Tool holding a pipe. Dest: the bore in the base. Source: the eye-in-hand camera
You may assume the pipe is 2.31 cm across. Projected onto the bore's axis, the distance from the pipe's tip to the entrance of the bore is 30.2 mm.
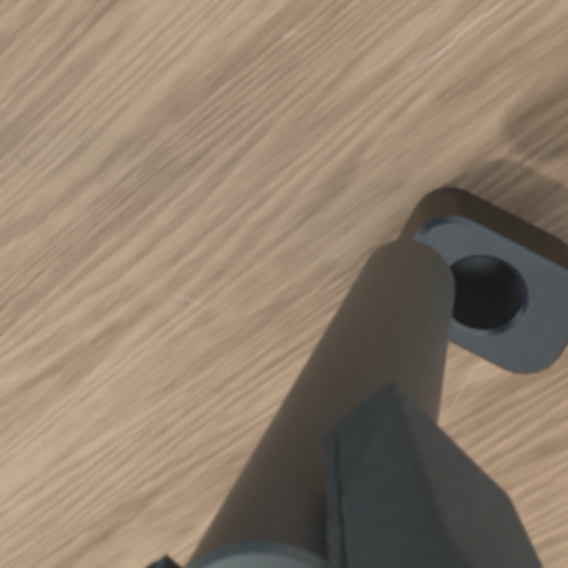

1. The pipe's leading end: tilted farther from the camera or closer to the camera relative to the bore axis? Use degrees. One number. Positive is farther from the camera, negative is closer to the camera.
13
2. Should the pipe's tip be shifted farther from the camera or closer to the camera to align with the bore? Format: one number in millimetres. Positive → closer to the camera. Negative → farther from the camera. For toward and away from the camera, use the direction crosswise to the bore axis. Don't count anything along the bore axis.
-20
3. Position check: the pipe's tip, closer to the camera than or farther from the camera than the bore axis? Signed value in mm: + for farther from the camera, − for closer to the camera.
-20
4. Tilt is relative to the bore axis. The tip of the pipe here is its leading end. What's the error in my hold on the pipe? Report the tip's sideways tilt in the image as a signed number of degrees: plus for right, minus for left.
3°
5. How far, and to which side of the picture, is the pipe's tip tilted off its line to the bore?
3° to the right
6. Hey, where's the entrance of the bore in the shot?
[481, 295]
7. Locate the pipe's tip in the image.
[407, 285]
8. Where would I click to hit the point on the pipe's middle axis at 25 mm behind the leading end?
[396, 318]
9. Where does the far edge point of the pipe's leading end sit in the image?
[408, 332]
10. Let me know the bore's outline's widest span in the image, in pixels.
84
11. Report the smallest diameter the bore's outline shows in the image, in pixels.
73
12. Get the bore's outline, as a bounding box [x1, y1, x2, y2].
[440, 258, 523, 332]
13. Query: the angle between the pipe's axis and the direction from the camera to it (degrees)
17
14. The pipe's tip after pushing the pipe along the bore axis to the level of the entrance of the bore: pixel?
[410, 232]
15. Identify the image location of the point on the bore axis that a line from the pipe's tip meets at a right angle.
[489, 358]
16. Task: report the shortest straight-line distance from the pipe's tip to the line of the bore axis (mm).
28
